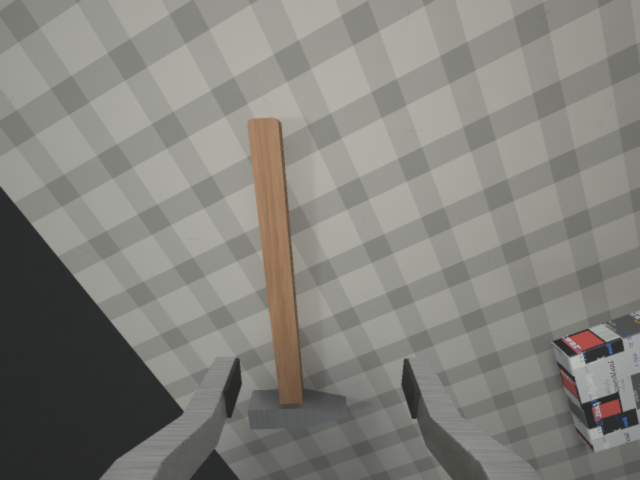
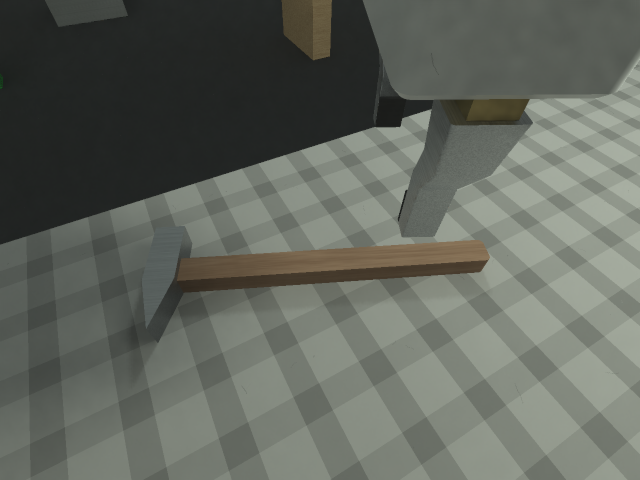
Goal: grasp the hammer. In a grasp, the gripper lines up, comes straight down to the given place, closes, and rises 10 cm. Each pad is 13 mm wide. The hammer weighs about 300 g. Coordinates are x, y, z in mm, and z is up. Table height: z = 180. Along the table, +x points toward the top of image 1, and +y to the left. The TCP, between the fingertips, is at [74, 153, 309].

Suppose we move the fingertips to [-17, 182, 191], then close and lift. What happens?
It's held firmly, and lifts cleanly.

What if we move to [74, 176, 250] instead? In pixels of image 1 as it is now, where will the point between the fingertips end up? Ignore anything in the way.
[282, 295]

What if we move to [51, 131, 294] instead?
[369, 387]

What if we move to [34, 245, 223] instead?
[189, 327]

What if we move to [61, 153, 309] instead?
[321, 397]
